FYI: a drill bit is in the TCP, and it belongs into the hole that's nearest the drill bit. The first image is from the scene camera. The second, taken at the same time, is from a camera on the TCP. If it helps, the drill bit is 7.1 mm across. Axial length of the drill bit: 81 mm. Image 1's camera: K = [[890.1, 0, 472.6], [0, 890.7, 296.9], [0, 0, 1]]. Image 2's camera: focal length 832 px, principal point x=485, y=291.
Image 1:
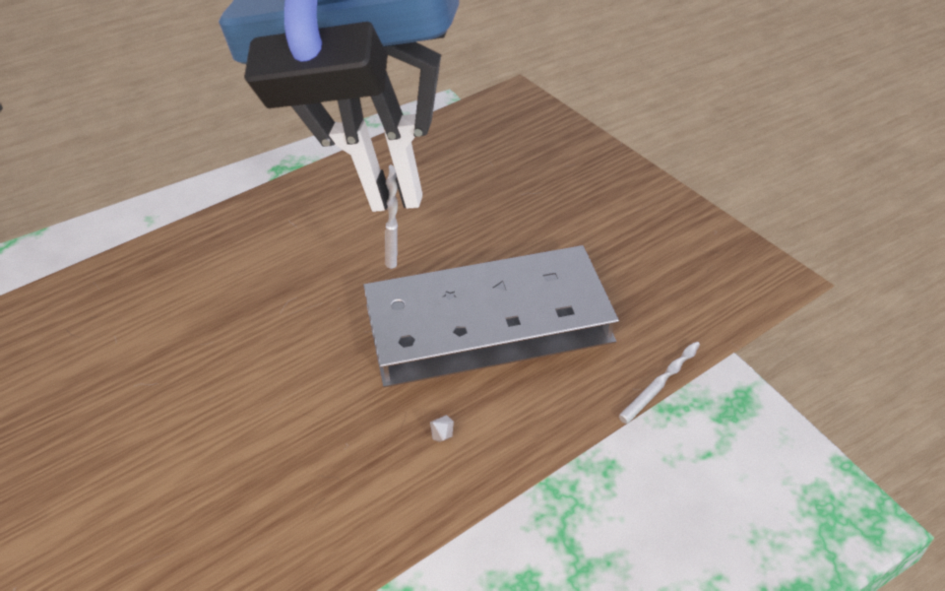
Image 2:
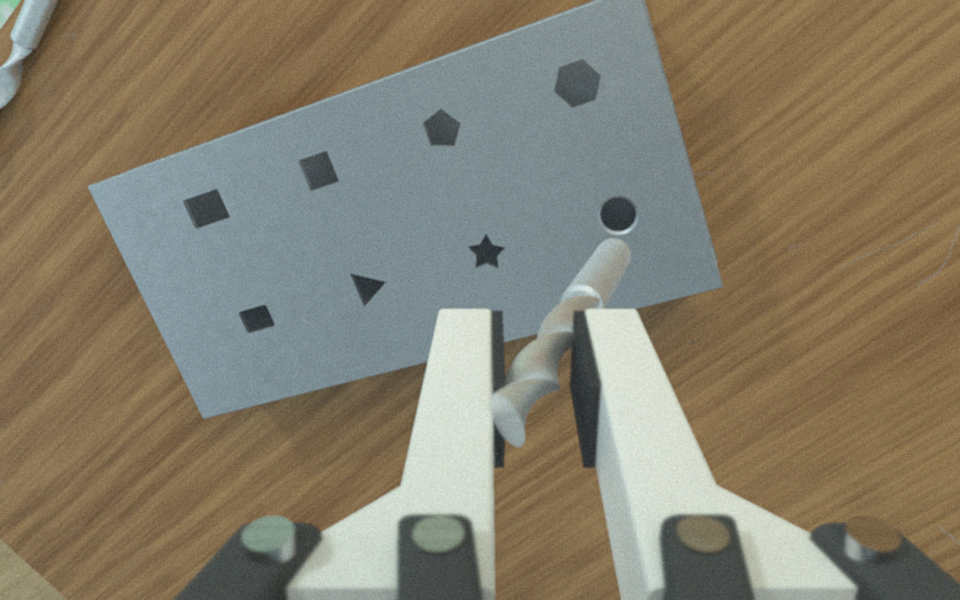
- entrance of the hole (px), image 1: x=397, y=304
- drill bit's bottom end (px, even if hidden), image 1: x=391, y=264
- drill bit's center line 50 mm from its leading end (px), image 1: x=391, y=208
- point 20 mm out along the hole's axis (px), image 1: x=395, y=283
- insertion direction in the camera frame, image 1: [0.03, 0.70, 0.71]
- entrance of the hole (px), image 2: x=618, y=215
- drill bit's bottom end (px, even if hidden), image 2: x=614, y=254
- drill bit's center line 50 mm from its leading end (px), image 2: x=563, y=333
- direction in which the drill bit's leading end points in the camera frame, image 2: [0.29, -0.28, 0.92]
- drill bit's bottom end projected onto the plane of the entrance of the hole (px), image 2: x=620, y=205
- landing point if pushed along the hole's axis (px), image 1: x=396, y=307
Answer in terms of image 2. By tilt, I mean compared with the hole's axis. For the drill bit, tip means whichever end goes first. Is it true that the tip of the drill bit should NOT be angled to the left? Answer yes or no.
no
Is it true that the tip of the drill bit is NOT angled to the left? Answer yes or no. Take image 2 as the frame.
yes
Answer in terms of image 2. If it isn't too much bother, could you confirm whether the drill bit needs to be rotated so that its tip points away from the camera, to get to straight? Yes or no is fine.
No
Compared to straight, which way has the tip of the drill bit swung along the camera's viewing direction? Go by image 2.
Away from the camera
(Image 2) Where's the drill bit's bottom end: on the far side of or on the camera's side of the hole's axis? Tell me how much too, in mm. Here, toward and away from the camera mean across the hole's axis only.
camera's side, 2.6 mm
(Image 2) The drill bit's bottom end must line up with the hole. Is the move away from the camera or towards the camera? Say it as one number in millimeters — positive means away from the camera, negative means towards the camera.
2.6
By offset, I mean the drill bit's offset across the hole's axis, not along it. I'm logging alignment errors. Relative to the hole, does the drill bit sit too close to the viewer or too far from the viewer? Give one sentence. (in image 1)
It sits too close to the viewer.
